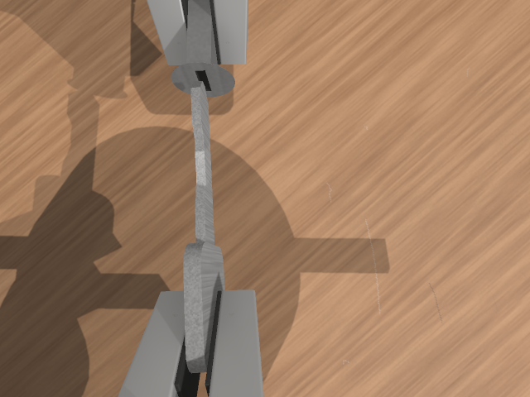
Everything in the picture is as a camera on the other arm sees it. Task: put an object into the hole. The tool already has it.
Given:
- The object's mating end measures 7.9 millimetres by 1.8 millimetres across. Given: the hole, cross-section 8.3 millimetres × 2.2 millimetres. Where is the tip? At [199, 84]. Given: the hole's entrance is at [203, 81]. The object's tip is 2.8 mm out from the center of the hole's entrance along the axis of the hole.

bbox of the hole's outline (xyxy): [194, 70, 211, 91]
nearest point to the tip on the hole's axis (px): [203, 92]
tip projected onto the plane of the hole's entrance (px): [199, 72]
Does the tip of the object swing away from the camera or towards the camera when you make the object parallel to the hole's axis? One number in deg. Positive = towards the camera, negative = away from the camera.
+1
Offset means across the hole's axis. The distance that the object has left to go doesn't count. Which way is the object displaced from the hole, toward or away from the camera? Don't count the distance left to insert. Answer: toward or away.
toward
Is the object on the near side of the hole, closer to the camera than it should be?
Yes
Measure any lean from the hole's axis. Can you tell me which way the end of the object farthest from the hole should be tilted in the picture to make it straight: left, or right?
Left
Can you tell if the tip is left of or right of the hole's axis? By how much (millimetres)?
0.9 mm left
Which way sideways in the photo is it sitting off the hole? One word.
left
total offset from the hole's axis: 3.5 mm
